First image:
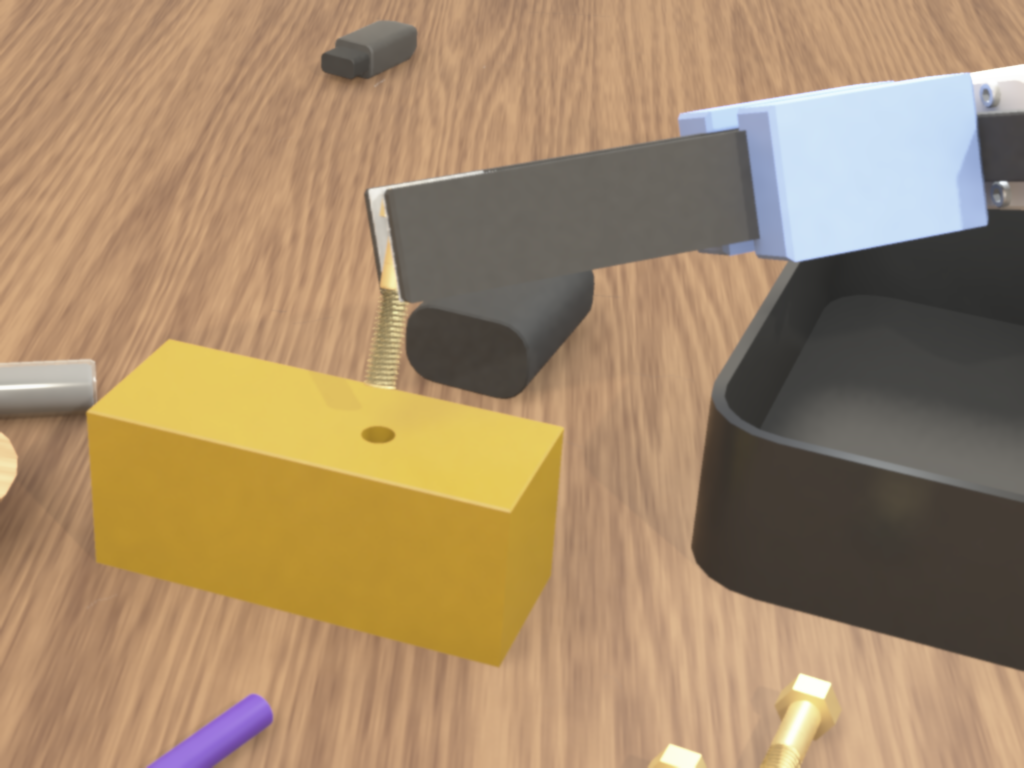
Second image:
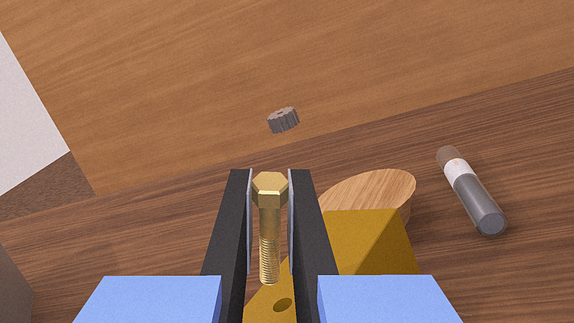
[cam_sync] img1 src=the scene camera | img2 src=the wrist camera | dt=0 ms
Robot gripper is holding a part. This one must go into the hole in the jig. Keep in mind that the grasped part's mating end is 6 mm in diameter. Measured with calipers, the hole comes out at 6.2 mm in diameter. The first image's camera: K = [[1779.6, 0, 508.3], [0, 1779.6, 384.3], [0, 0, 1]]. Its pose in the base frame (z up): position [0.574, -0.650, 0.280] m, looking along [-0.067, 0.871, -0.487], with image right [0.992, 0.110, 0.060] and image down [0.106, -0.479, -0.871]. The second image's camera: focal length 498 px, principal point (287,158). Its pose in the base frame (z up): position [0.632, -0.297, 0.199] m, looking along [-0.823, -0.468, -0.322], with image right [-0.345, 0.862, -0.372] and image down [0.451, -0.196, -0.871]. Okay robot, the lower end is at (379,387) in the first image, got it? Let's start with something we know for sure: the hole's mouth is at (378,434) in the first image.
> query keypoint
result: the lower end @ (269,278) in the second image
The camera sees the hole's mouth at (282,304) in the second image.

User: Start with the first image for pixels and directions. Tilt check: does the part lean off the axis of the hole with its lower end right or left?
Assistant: Left

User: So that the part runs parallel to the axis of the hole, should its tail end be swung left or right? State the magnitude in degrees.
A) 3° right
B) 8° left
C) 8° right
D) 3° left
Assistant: B

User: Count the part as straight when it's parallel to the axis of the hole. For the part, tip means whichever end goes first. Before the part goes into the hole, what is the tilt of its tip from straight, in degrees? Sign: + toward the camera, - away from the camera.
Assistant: +25°

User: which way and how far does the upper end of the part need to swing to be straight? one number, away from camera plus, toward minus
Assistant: -25°
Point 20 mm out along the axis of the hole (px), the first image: (381,337)
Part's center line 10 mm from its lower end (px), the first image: (388,331)
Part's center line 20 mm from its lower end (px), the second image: (269,226)
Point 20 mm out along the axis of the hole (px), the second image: (256,250)
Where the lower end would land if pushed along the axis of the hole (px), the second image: (282,304)
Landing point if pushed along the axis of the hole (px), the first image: (378,434)

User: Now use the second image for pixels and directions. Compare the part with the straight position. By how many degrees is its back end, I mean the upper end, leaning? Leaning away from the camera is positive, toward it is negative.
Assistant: -20°

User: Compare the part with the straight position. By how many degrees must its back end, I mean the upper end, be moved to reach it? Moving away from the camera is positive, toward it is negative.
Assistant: +20°
